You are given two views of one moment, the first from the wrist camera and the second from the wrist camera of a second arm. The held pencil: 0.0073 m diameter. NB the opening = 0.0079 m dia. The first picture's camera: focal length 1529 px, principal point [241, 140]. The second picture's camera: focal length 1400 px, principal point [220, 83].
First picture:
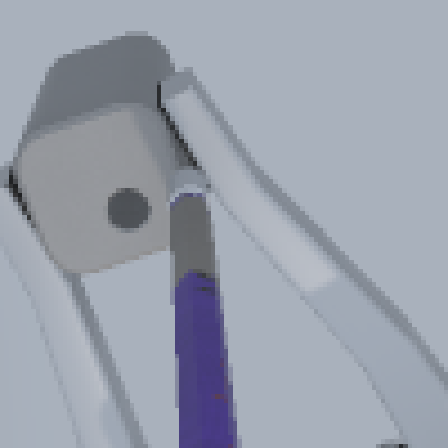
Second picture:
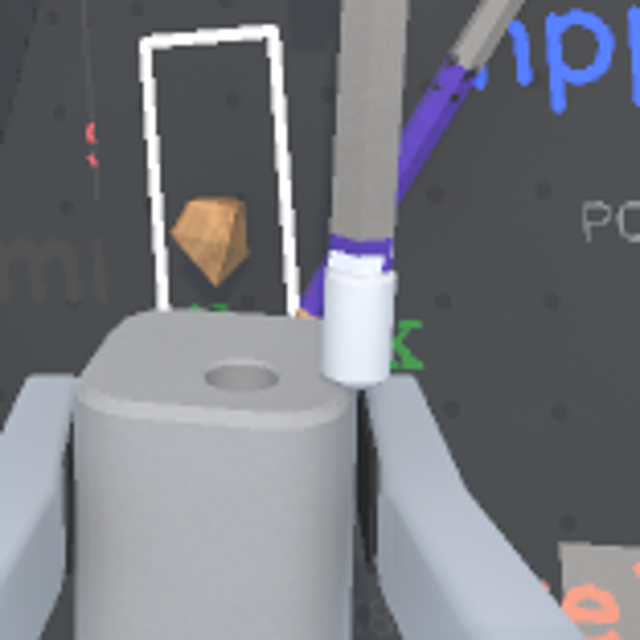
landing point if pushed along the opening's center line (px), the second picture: [354, 380]
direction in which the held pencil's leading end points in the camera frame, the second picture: [-0.03, 0.98, 0.21]
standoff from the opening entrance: 0.2 mm
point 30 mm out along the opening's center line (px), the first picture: [121, 266]
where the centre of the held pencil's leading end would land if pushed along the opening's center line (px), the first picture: [187, 185]
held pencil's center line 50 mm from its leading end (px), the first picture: [196, 283]
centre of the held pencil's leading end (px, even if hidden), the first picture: [187, 185]
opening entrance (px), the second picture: [241, 374]
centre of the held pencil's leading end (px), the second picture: [354, 378]
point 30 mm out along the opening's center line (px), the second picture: [245, 99]
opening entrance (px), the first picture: [127, 209]

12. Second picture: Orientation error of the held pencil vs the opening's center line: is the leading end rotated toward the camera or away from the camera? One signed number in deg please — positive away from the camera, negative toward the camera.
1

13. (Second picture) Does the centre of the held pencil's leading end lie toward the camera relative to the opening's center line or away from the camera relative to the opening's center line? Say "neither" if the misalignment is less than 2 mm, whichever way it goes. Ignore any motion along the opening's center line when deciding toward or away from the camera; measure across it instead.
neither

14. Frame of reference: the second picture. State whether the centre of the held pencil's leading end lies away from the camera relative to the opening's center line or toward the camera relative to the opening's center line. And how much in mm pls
toward, 0.4 mm
